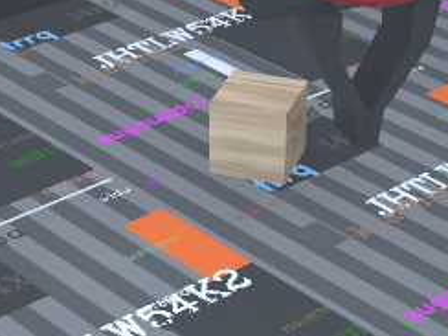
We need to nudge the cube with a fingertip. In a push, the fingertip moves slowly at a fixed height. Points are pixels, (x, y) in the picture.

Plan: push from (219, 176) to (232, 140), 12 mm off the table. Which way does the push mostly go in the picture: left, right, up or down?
up

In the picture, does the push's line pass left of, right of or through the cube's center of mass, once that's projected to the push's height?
Left of it

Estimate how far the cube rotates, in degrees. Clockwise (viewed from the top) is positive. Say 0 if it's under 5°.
40
